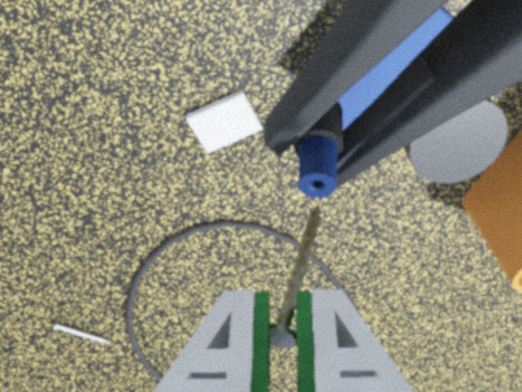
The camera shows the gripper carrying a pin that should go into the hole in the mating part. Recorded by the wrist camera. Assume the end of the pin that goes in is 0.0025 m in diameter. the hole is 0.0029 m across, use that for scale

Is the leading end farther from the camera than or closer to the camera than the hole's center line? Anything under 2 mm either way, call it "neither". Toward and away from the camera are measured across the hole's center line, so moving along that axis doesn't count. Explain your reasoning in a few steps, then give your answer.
Leading end at [318, 205], hole at [317, 185]
Gap along the axis ≈ 10.1 mm
Pushed straight in, it lands at [319, 167]
Its miss has a component of 18.7 px closer to the camera
Scale that way ≈ 2.98 px/mm
Offset = 18.7 / 2.98 = 6.3 mm
Final answer: Closer
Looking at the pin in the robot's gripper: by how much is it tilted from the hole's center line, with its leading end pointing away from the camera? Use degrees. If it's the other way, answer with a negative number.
7
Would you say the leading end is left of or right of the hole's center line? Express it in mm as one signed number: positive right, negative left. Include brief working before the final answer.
Leading end at [318, 205], hole at [317, 185]
Gap along the axis ≈ 10.1 mm
Pushed straight in, it lands at [319, 167]
Its miss has a component of 1.8 px right
Scale that way ≈ 4.62 px/mm
Offset = 1.8 / 4.62 = 0.4 mm
Final answer: 0.4
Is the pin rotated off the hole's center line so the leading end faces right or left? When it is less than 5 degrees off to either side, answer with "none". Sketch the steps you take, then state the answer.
Leading end at [318, 205]
30 mm back along its center line: [280, 333]
If it were straight, that would be at [314, 348]
The difference has a component of 34.0 px left
At about 6.06 px/mm, that's 34.0 / 6.06 = 5.6 mm
Its rear end leans asin(5.6 / 30) = 11° that way, so its leading end points right
Final answer: Right
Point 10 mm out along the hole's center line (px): [316, 223]
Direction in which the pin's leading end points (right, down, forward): [0.24, -0.62, 0.75]
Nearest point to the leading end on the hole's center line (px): [316, 223]
